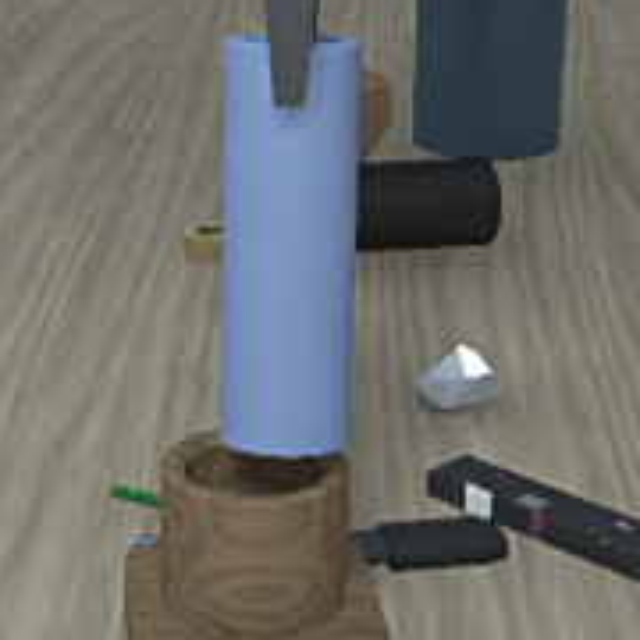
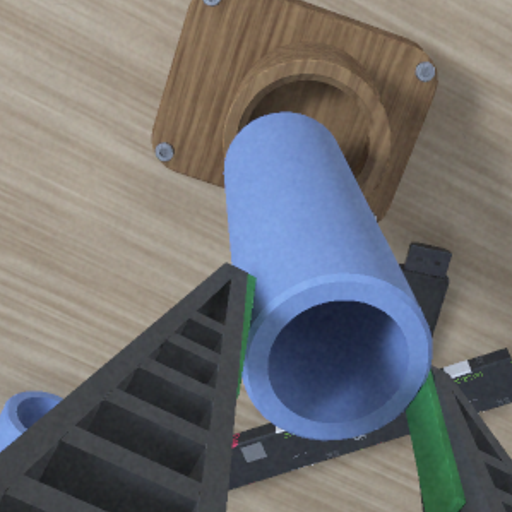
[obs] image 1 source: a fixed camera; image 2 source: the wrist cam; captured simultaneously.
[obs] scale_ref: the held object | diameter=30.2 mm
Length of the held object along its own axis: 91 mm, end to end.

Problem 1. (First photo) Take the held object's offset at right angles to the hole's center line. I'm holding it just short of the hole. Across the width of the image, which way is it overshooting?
To the right.
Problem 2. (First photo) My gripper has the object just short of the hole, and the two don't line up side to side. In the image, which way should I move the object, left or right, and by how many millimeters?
Left, 7 mm
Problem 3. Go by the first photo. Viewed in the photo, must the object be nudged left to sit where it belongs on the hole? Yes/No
Yes
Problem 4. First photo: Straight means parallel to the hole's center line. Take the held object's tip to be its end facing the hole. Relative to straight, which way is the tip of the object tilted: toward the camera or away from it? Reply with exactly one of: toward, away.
toward
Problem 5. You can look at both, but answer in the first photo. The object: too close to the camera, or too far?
Too close
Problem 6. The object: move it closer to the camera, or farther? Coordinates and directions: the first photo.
Farther
